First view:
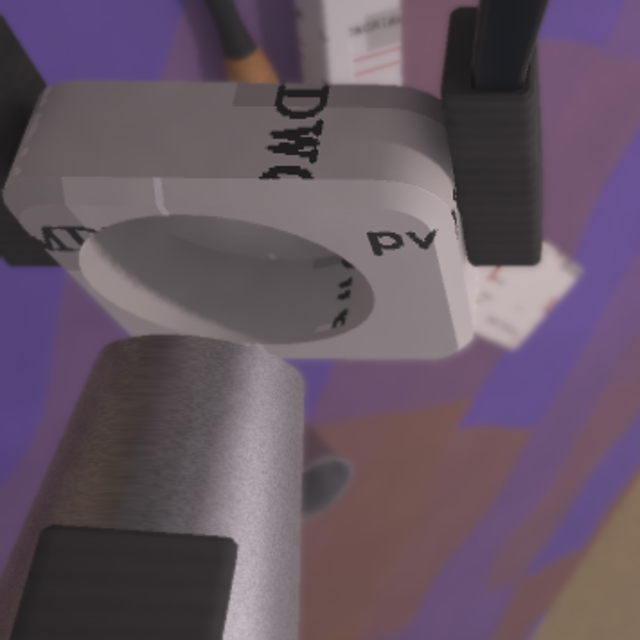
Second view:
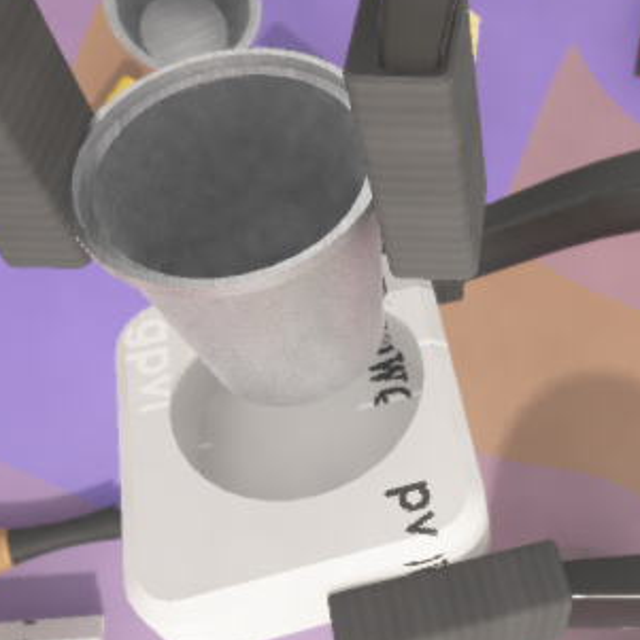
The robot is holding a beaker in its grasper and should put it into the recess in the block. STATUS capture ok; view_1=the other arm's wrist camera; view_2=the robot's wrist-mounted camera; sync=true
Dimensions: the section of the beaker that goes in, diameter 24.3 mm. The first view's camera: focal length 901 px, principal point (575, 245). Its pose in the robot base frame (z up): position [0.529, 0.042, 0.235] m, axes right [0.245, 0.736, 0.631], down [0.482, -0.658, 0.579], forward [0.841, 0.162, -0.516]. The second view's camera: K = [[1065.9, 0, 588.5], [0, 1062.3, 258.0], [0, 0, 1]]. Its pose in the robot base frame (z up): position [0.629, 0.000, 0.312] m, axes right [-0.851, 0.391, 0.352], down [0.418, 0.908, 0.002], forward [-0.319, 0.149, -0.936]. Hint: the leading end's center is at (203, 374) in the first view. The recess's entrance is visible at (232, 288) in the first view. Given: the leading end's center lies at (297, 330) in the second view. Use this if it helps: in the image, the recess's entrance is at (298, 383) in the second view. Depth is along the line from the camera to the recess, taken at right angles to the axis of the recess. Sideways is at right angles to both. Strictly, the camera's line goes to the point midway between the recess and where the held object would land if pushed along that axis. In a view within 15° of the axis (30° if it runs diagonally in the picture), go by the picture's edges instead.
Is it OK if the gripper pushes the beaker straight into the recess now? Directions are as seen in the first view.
Yes. It's lined up and straight, so push it straight in.
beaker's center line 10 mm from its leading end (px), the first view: (186, 453)
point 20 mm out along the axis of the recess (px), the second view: (267, 310)
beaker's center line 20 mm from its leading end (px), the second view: (263, 244)
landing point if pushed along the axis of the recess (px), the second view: (315, 378)
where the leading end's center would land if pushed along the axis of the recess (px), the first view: (224, 278)
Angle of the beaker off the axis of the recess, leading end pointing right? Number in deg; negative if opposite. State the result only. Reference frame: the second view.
0.2
